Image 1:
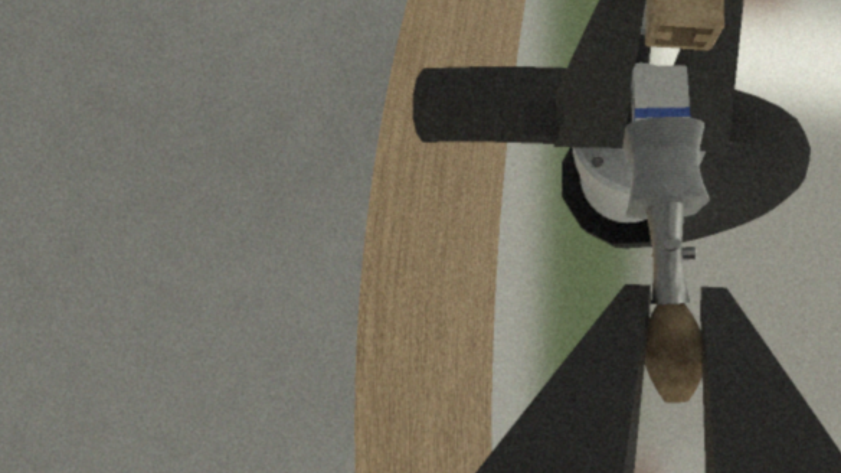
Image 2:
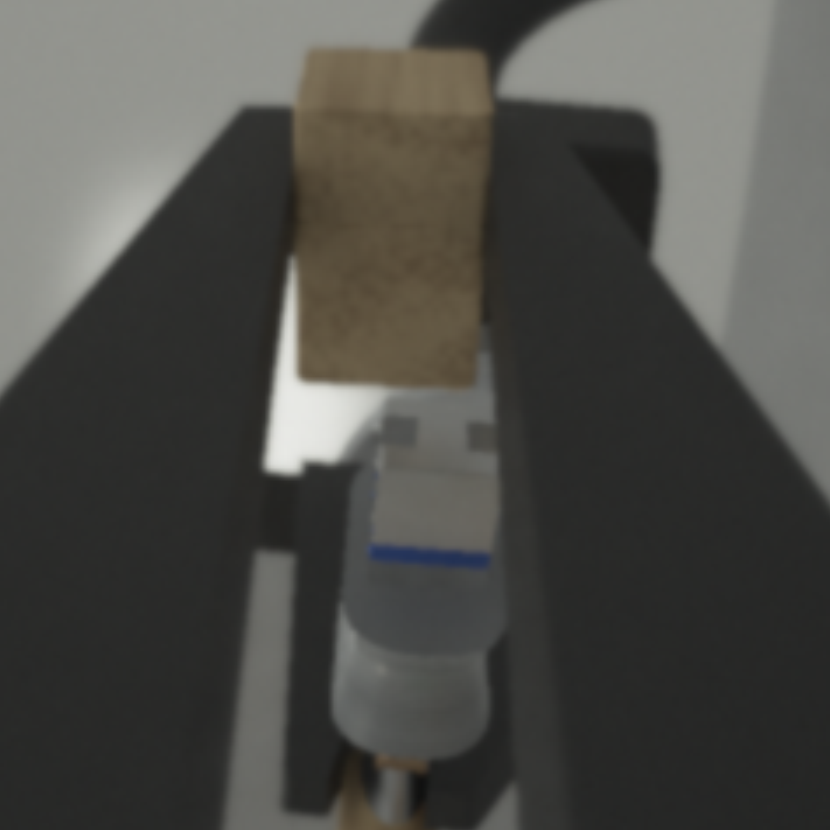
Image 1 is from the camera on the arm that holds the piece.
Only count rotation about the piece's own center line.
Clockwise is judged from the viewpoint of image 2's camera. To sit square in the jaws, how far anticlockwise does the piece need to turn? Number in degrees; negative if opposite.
-7
